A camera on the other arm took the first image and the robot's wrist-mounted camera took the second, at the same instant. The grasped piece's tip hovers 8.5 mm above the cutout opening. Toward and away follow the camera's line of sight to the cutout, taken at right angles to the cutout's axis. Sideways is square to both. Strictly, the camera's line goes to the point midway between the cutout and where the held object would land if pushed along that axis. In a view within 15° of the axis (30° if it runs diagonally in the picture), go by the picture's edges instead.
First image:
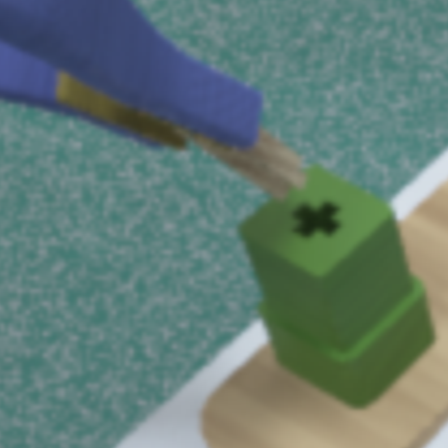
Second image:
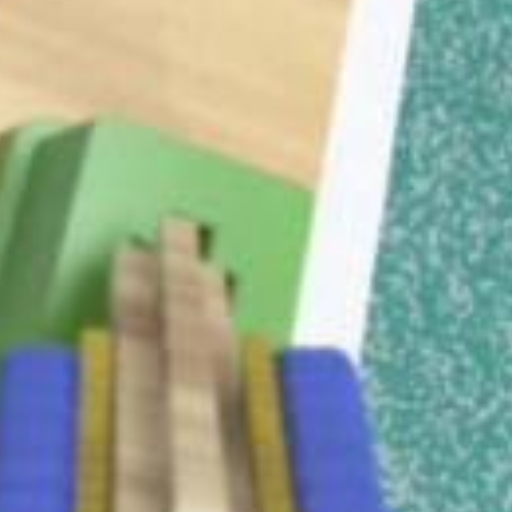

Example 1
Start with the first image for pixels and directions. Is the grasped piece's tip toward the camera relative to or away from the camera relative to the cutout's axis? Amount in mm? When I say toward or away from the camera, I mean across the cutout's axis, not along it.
away, 3 mm
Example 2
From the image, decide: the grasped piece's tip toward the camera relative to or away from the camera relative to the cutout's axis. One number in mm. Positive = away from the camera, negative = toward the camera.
+3
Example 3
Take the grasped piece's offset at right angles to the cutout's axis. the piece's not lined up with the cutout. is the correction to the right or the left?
to the right
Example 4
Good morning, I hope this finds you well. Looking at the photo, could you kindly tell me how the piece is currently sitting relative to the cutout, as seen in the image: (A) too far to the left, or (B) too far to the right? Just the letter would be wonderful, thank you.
A
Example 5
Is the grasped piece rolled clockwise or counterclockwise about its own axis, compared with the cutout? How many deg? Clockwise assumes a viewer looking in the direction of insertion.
counterclockwise, 7 degrees
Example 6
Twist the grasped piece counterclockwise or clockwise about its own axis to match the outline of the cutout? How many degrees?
clockwise, 7 degrees
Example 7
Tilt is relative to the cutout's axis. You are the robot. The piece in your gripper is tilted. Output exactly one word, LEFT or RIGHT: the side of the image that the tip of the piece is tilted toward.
RIGHT
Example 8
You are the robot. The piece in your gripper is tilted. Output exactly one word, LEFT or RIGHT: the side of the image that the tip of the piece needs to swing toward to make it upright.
LEFT
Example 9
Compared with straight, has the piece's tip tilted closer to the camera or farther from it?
Farther from the camera.
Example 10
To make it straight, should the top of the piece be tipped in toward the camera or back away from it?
It should be tipped 9 degrees back away from the camera.
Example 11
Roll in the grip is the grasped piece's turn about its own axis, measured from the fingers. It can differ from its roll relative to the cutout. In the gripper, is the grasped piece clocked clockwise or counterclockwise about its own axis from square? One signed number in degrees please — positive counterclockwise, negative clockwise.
-13
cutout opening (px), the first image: [316, 218]
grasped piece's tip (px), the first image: [287, 177]
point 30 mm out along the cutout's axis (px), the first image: [277, 91]
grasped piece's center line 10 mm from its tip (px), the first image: [251, 152]
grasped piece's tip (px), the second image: [166, 273]
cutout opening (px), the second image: [179, 284]
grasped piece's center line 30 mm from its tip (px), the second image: [178, 477]
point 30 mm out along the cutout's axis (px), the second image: [314, 272]
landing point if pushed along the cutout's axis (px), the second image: [135, 276]
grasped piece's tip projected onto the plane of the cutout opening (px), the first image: [298, 211]
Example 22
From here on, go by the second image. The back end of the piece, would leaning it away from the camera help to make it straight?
Yes
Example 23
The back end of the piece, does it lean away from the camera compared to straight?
No
